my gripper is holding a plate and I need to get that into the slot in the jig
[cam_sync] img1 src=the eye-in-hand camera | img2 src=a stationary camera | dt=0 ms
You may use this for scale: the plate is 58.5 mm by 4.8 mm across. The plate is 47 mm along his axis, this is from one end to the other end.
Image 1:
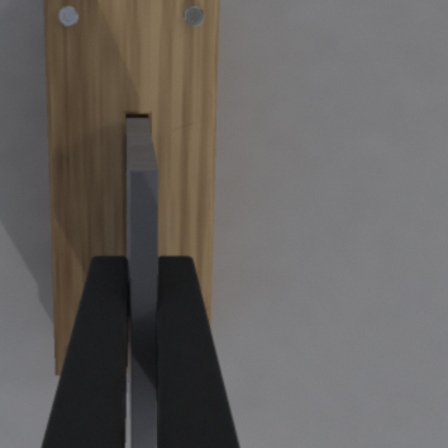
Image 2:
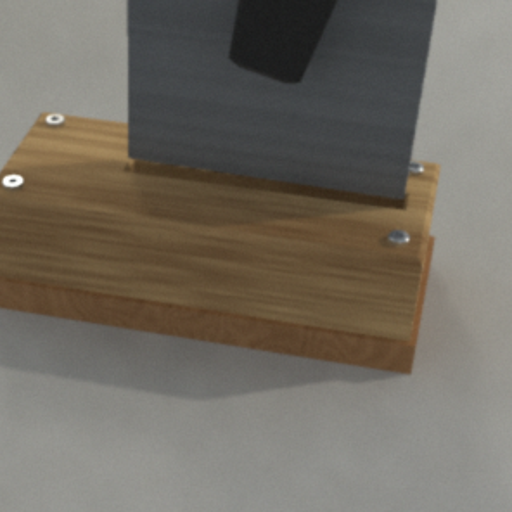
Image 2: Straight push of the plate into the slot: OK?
Yes. It's lined up and straight, so guide it straight in.
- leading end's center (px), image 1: [137, 243]
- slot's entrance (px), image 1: [136, 240]
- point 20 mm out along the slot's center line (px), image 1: [136, 269]
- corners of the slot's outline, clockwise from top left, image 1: [125, 114], [148, 114], [147, 355], [126, 355]
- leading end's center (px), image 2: [265, 173]
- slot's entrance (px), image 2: [264, 182]
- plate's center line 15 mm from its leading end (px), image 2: [270, 107]
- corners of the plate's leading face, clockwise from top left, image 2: [134, 148], [406, 188], [403, 200], [128, 158]
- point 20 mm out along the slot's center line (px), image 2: [269, 95]
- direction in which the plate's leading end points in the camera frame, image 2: [-0.03, 0.76, 0.65]
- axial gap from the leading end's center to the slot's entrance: 2.1 mm
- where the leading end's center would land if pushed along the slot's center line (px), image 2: [265, 182]
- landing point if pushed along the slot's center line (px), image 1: [137, 240]
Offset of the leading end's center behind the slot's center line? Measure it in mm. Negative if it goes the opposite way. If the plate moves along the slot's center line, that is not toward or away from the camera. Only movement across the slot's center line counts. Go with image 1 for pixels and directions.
0.1
